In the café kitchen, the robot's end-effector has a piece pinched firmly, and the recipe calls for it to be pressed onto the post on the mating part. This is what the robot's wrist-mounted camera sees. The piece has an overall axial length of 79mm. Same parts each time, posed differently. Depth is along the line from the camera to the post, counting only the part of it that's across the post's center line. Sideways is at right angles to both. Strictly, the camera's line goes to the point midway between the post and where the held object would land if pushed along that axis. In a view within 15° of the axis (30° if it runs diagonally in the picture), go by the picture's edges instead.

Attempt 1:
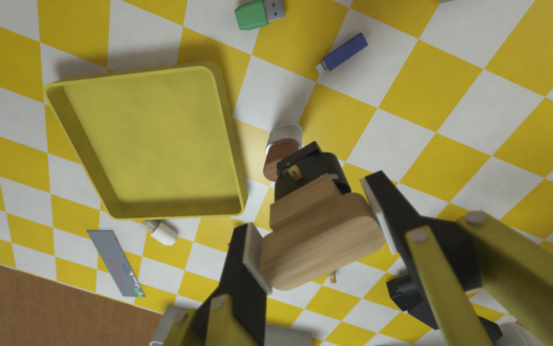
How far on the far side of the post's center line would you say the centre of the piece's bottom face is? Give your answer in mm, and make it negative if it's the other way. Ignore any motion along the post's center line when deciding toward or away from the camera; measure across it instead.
-8.2
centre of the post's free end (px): (280, 170)

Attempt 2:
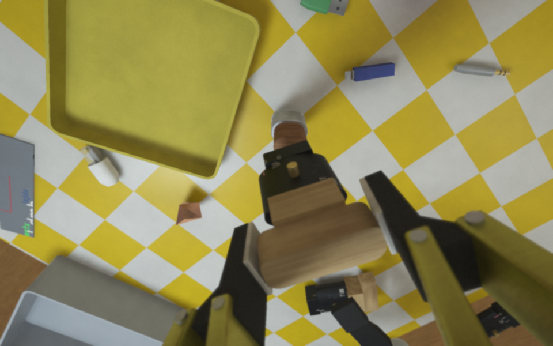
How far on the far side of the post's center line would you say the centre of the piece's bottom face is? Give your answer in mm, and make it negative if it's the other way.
1.2
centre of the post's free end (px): (291, 147)

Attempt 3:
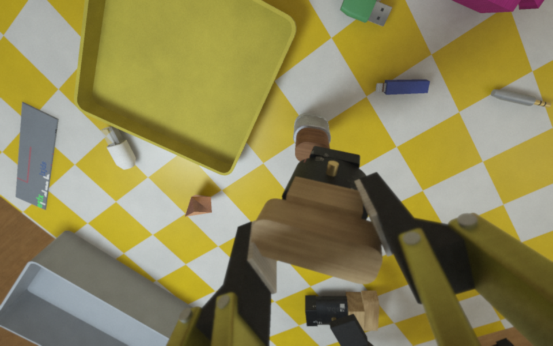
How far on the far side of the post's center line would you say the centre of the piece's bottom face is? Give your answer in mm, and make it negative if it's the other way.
4.4
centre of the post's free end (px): (312, 153)

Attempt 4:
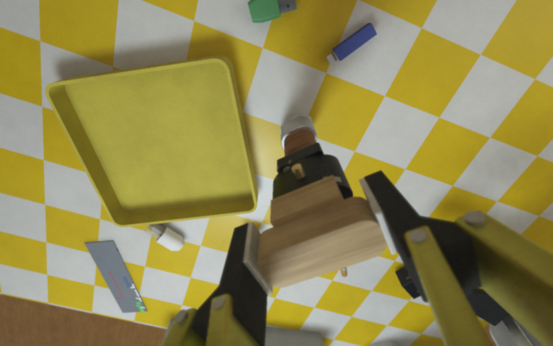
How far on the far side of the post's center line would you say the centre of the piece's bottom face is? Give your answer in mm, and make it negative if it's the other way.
0.0
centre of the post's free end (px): (302, 156)

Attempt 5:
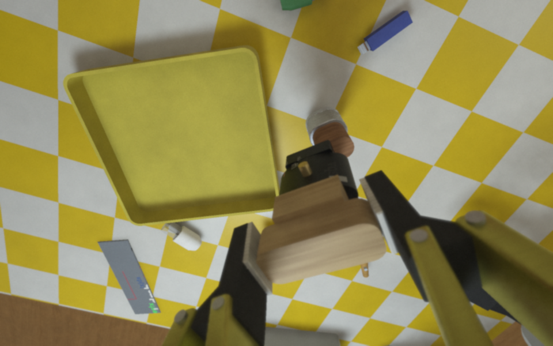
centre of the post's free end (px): (335, 150)
